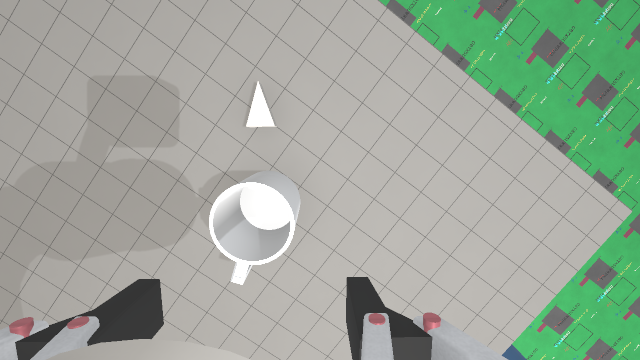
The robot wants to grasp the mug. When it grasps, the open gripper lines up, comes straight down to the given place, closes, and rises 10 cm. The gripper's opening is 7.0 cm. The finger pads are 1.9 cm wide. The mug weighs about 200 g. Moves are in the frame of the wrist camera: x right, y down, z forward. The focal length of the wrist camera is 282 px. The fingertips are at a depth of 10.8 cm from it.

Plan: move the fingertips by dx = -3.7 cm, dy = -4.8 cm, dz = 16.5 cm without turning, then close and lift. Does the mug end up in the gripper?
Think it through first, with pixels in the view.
Open fingertips: (219, 177) and (292, 177)
Their height above the table: 5.6 cm
Way in: clear.
The fingers overlap it by 3.5 cm from their tips.
They meet a corner or a slope.
That's too steep for friction to hold.
Answer: No.
